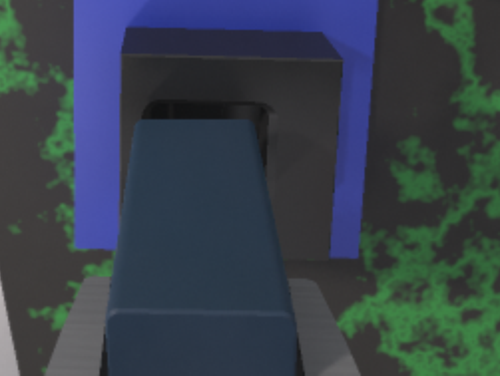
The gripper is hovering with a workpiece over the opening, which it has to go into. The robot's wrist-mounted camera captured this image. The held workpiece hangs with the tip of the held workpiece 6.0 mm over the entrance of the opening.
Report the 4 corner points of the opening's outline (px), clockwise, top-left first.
(149, 106), (270, 110), (265, 220), (147, 216)
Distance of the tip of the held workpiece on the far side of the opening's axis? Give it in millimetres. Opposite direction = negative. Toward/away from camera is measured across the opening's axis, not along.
-2.2
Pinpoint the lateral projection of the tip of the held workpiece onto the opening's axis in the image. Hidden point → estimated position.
(210, 178)
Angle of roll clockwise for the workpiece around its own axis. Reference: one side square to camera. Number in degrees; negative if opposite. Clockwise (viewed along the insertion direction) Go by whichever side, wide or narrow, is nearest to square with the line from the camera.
0
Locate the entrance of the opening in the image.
(208, 164)
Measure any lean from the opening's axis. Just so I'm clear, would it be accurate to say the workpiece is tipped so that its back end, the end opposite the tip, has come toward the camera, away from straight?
No
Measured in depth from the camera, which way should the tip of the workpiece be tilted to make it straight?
Away from the camera
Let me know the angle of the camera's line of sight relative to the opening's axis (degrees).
32
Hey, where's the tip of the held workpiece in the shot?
(195, 171)
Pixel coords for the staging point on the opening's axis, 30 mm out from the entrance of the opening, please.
(219, 251)
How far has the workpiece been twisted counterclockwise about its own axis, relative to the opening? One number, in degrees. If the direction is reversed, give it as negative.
3
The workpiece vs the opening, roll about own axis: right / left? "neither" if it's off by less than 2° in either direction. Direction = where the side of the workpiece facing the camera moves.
left
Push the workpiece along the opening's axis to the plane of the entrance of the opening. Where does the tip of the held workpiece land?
(194, 157)
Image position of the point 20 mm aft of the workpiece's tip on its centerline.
(197, 234)
